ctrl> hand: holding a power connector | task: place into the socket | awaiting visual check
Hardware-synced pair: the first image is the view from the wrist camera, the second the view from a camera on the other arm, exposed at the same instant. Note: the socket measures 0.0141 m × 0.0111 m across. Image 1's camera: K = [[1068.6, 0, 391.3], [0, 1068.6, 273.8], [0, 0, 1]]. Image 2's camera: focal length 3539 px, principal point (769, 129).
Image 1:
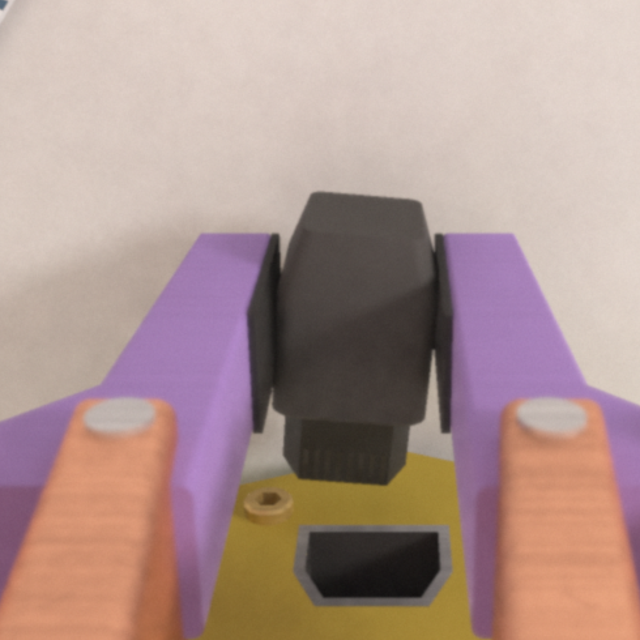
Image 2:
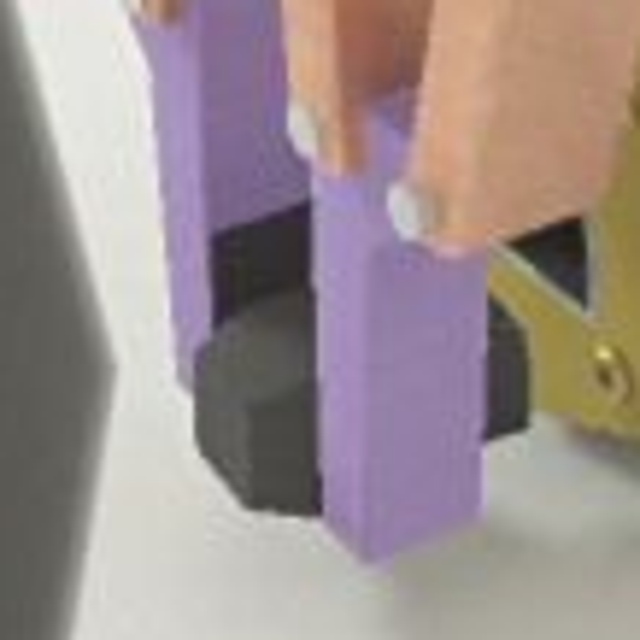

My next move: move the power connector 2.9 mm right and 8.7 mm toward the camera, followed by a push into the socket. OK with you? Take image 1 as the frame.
Not yet. Tilt the power connector's rear end 5° left, pivoting on its leading end. Then make that move, and push it straight in.
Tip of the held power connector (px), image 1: (344, 456)
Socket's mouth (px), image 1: (373, 563)
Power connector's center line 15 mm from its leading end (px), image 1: (355, 334)
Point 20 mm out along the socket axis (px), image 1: (371, 393)
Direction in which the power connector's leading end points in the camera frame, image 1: [-0.09, 0.91, 0.39]
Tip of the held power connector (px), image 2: (498, 346)
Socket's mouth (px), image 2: (546, 228)
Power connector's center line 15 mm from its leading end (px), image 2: (354, 390)
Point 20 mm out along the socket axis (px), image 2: (365, 297)
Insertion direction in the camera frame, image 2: [0.79, -0.30, 0.54]
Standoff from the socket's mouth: 7.6 mm
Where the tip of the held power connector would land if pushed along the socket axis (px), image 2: (565, 320)
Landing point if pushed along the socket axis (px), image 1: (345, 515)
